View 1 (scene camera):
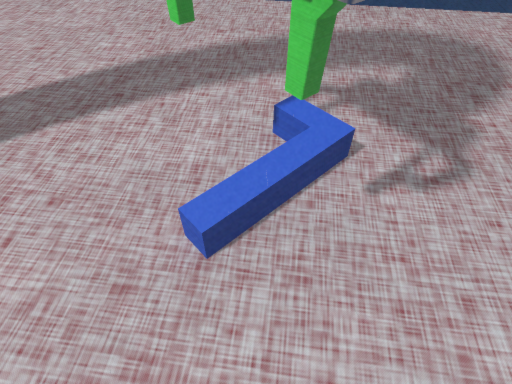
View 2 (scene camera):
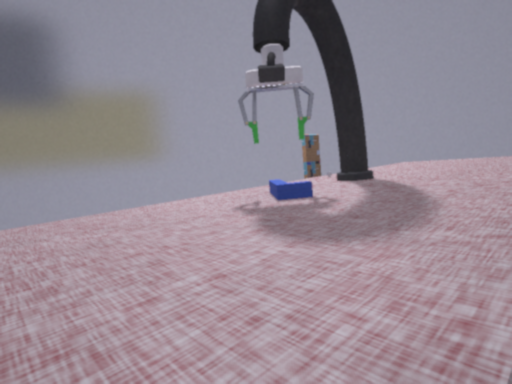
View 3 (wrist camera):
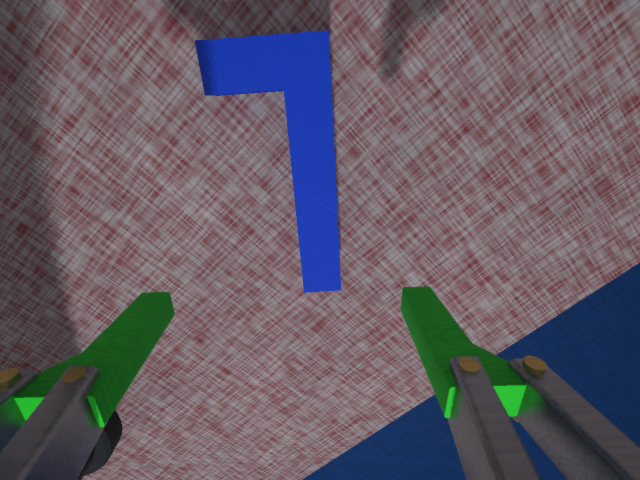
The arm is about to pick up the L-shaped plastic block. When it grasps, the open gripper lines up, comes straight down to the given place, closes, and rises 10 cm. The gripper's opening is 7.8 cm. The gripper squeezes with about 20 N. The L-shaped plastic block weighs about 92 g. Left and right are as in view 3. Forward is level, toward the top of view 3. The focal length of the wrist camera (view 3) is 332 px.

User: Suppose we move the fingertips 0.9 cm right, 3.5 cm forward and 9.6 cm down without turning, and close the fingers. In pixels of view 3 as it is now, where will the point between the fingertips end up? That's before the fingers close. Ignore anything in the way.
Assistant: (312, 152)

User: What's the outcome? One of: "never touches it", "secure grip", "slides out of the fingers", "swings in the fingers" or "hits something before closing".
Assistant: secure grip

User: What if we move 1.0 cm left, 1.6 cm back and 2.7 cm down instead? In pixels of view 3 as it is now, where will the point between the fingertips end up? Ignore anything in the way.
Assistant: (270, 296)

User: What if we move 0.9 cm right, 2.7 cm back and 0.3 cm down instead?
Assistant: (314, 357)
